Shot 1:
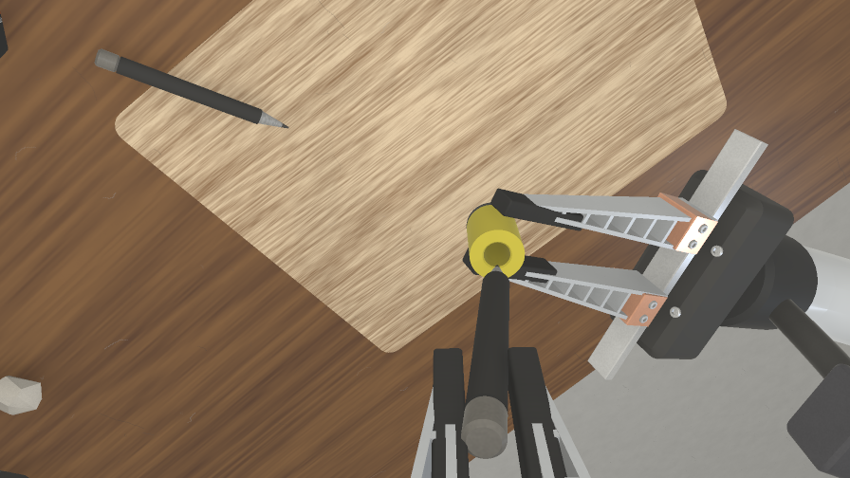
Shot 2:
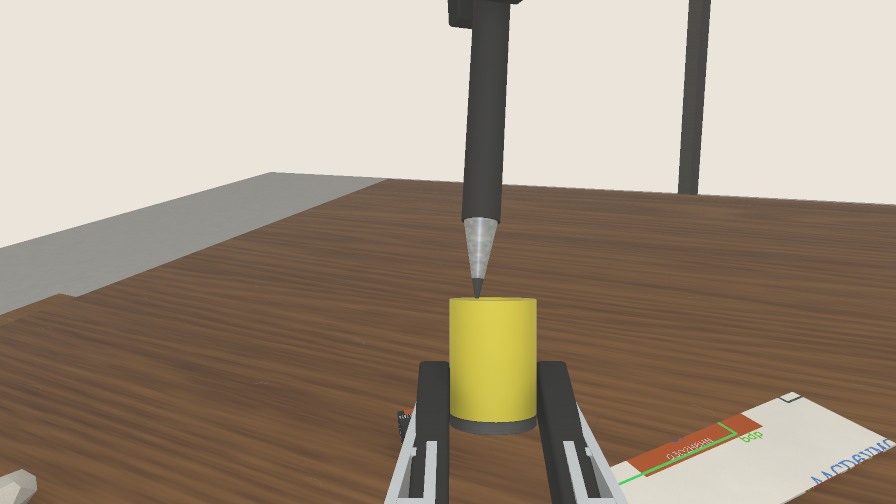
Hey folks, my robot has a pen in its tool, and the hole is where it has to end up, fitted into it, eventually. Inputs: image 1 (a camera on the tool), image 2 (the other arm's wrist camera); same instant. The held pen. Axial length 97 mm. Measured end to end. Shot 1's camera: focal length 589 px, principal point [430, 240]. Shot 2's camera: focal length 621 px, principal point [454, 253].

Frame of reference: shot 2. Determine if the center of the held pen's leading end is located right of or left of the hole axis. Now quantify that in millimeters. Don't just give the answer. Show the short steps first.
Leading end at [476, 298], hole at [492, 299]
Gap along the axis ≈ 0.2 mm
Pushed straight in, it lands at [476, 299]
Its miss has a component of 15.9 px left
Scale that way ≈ 4.69 px/mm
Offset = 15.9 / 4.69 = 3.4 mm
So: Left, 3.4 mm

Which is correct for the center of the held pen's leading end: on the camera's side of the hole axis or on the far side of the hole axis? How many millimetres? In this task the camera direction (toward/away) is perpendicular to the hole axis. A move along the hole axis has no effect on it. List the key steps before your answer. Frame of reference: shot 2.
Shot 2: leading end at [476, 298], hole at [492, 299]
Shot 1: leading end at [497, 266], hole at [497, 255]
Let g be the gap along the axis, d the offset away from shot 2's camera, and s the offset to the right in shot 2
s ≈ -3.4 mm
In shot 2 it looks 0.1 mm out along the axis: 1.0 g + 0.05 d = 0.1
In shot 1 it looks -0.7 mm across the axis (right is positive): -0.78 d + 0.63 s = -0.7
Solving: g = 0.2 mm, d = -1.8 mm
So: Camera's side, 1.8 mm

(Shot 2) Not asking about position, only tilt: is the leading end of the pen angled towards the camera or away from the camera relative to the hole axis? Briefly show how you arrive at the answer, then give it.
If it were straight, the pen would be seen about 87° from end-on
It's seen about 96° from end-on
Its tail end leans 96 - 87 = 9° away from the camera, so its leading end points towards the camera
So: Towards
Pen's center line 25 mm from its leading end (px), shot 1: [495, 293]
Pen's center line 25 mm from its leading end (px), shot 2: [482, 184]
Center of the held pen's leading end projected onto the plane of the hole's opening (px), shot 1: [497, 265]

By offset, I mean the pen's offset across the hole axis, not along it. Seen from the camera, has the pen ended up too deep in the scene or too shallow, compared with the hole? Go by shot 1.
Too deep

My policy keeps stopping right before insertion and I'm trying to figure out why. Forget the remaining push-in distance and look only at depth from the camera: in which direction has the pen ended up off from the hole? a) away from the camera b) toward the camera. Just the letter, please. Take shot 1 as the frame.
a
